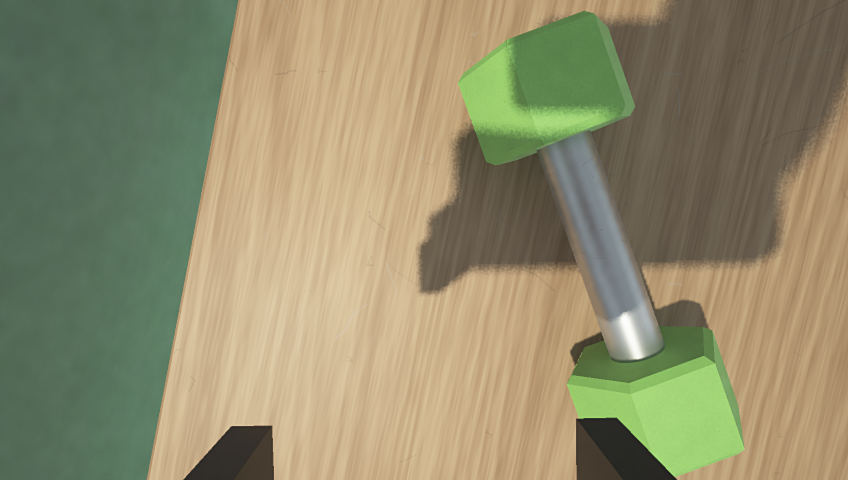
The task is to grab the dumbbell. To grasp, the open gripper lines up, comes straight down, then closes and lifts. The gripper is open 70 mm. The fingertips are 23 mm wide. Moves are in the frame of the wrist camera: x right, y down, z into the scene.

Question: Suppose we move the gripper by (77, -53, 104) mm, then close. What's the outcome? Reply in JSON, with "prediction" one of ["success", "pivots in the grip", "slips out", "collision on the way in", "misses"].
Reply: {"prediction": "slips out"}

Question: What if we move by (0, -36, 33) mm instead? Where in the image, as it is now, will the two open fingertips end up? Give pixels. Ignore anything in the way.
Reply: (307, 300) and (541, 295)

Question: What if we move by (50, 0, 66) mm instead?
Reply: (464, 387) and (656, 383)

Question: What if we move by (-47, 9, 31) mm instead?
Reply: (149, 451) and (385, 446)
